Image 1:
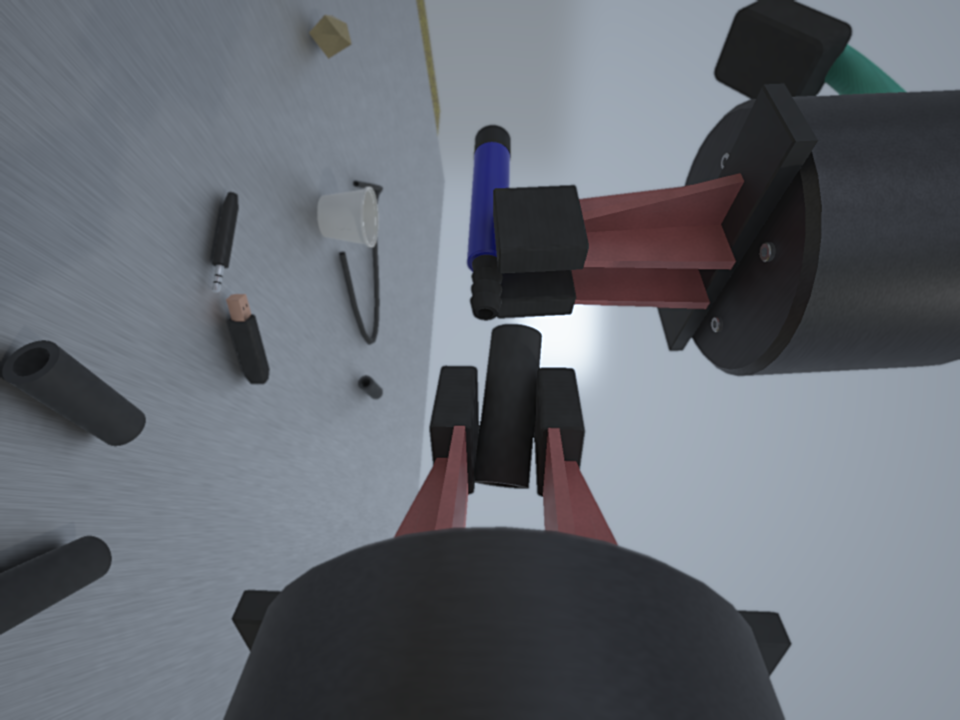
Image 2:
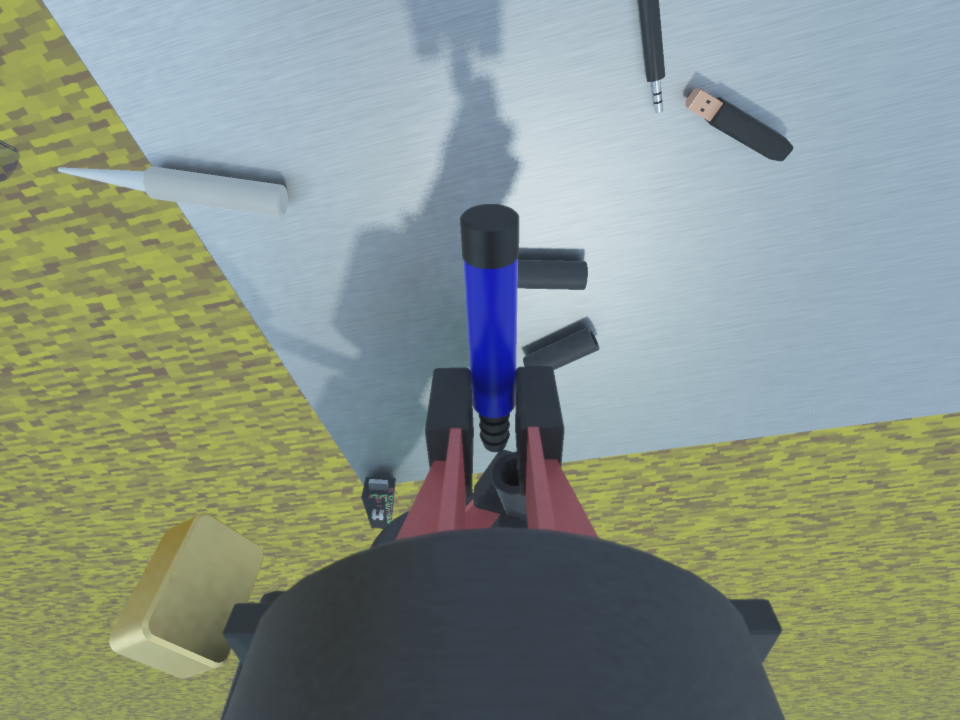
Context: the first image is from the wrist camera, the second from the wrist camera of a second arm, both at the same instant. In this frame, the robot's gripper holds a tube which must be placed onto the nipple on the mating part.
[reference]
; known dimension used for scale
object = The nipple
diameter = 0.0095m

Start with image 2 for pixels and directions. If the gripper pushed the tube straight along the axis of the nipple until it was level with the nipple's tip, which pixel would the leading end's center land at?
(515, 466)
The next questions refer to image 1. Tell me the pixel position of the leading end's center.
(517, 333)
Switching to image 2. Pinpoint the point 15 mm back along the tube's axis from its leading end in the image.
(524, 495)
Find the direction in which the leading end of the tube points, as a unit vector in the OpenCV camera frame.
[-0.23, -0.68, -0.69]
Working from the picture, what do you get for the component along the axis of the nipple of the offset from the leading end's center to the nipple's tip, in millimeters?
2.4 mm
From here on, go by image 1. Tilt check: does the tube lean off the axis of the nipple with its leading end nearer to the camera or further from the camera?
nearer
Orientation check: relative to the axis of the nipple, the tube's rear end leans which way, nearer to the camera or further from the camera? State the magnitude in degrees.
further, 12°
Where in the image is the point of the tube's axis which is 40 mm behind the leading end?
(502, 469)
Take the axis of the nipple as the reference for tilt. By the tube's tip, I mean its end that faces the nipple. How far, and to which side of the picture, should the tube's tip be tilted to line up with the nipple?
5° to the left
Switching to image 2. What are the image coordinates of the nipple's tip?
(494, 443)
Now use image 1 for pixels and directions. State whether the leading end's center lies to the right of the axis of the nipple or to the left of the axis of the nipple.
right
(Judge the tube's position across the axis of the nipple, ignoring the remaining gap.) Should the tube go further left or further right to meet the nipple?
left
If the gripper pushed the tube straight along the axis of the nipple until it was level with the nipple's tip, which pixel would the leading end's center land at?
(517, 326)
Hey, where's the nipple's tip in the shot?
(485, 313)
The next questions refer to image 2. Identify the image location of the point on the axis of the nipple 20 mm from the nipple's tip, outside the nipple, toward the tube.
(495, 480)
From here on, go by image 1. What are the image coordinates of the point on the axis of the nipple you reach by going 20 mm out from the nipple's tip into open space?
(482, 374)
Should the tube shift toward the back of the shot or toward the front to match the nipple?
Toward the front
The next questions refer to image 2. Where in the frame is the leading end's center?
(515, 471)
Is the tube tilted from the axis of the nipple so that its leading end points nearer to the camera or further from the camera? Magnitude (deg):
nearer, 5°
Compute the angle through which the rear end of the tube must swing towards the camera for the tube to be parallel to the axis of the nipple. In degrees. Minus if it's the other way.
5
